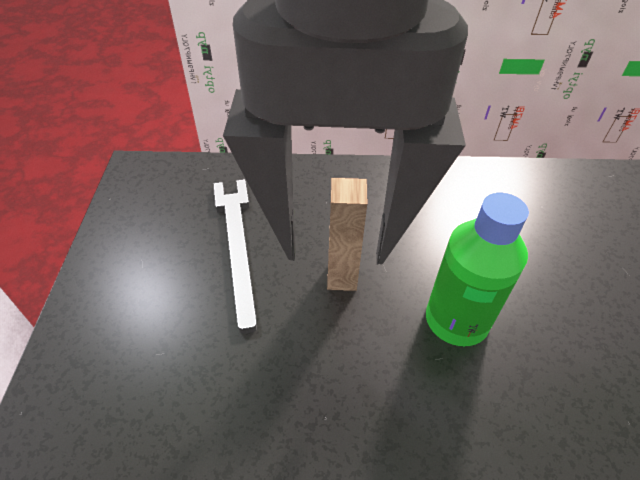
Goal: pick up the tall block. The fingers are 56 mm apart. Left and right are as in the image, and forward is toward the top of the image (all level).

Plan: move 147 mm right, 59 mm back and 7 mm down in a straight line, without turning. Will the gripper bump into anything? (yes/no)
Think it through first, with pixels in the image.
Path of the gripper's tip: (335, 257) to (573, 340)
Height above the table: 78 mm to 71 mm
After 49 mm, a finger hits the bottle at (459, 262).
Answer: yes
